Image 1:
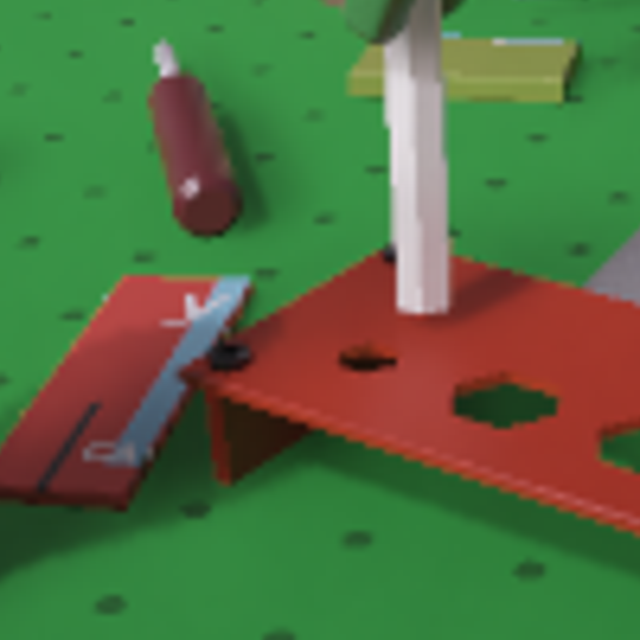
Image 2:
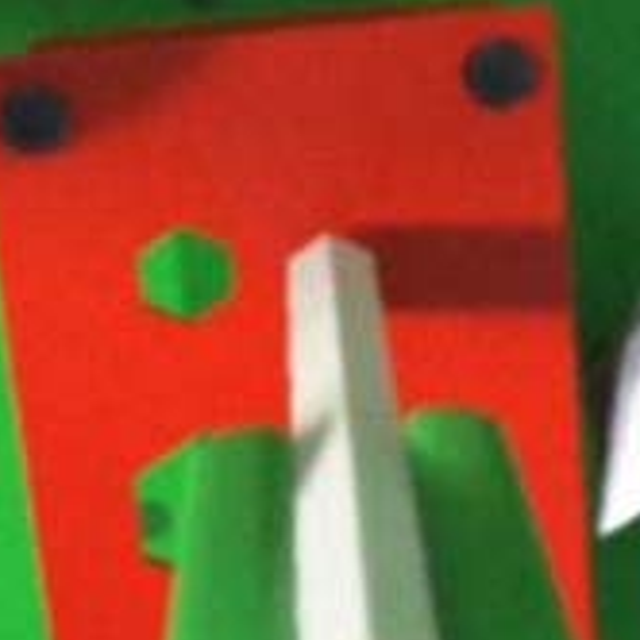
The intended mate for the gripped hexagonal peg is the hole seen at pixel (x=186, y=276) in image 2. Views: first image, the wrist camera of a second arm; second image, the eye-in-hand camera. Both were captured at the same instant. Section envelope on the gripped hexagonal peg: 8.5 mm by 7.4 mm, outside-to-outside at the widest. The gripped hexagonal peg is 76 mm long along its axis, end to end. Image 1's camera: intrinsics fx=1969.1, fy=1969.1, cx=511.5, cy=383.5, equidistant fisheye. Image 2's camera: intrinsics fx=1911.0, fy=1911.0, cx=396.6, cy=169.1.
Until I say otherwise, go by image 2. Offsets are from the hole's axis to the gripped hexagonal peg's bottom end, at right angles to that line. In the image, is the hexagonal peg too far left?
No
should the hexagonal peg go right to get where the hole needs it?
no
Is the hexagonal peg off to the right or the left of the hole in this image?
The right
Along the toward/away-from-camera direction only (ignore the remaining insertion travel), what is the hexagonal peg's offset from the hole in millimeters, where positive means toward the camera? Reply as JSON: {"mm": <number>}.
{"mm": 1.1}
